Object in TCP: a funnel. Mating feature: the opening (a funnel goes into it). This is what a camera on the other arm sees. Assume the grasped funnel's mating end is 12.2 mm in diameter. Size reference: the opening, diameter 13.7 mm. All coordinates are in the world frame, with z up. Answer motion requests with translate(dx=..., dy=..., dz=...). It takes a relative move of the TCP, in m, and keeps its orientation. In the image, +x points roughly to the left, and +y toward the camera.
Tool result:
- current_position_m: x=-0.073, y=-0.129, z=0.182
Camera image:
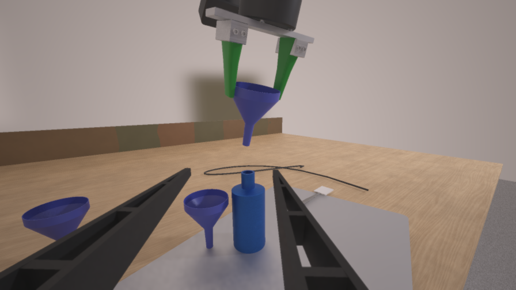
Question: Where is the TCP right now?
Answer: x=-0.073, y=-0.129, z=0.182
